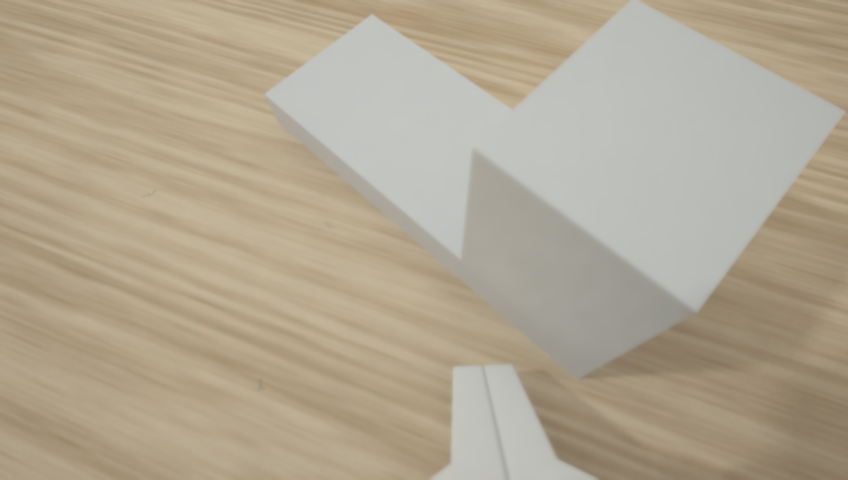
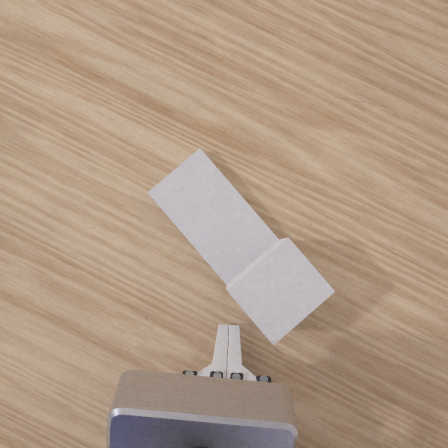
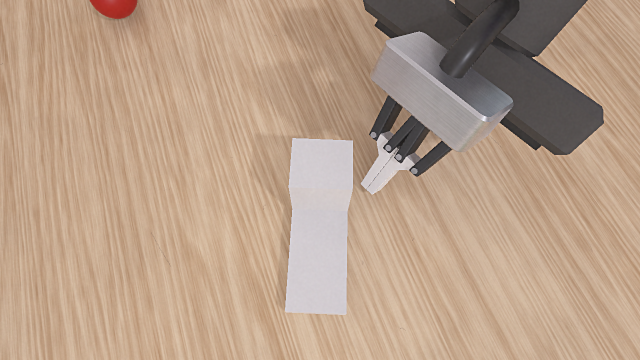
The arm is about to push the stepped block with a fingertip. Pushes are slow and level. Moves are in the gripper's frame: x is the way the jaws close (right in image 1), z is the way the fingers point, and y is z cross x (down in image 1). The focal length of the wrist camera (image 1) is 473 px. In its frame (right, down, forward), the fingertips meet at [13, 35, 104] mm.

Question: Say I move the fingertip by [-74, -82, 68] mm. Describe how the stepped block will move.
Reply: It slides along with almost no turn.

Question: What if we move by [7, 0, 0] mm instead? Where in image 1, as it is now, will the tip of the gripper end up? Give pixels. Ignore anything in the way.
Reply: [515, 397]
